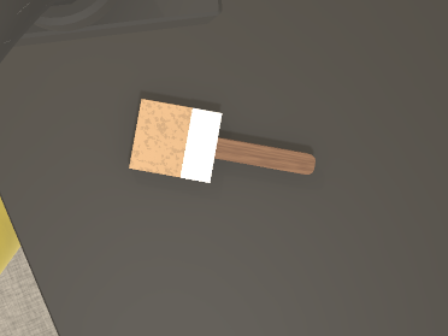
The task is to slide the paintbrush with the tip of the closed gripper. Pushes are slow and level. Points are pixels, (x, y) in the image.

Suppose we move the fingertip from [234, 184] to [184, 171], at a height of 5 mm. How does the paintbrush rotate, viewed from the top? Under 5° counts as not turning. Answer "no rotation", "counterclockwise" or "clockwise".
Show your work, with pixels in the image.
In the image, it goes mostly left.
The center of mass is at [204, 145].
The push's line passes below the center of mass.
Pushing left, below the center of mass, turns it clockwise.
Answer: clockwise
